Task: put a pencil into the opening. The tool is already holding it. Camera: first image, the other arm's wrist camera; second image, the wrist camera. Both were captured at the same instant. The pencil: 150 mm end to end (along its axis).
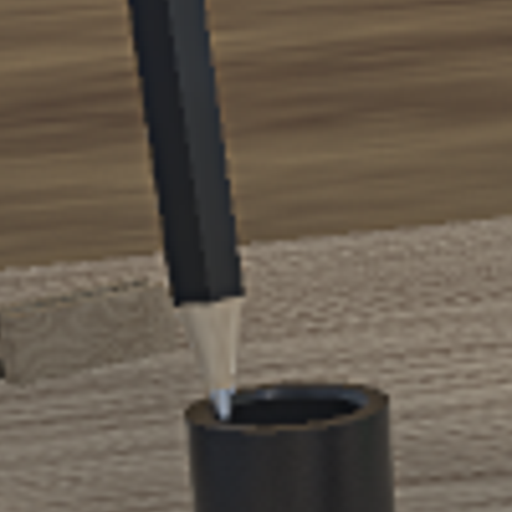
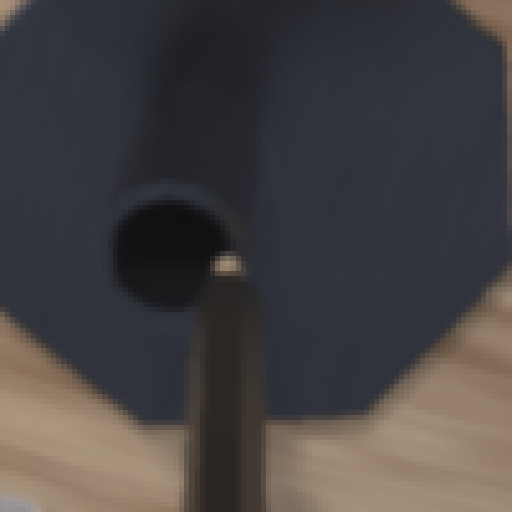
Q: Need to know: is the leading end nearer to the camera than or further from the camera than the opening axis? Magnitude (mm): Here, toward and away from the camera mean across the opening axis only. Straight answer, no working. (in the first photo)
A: Nearer, 4 mm

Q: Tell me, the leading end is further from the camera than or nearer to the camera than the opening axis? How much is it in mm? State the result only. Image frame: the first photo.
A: Nearer, 4 mm

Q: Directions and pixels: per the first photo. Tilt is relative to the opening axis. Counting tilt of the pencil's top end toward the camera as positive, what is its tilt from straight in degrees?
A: -3°
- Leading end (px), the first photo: (224, 417)
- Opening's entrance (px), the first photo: (287, 405)
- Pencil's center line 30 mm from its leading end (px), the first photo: (181, 111)
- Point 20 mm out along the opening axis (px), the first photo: (274, 207)
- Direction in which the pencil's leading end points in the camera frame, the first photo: [0.14, 0.94, 0.30]
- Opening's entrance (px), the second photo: (170, 259)
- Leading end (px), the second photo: (228, 258)
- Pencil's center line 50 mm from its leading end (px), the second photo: (225, 450)
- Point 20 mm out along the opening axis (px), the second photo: (158, 314)
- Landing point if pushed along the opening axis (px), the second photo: (228, 257)
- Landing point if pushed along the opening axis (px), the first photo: (224, 418)
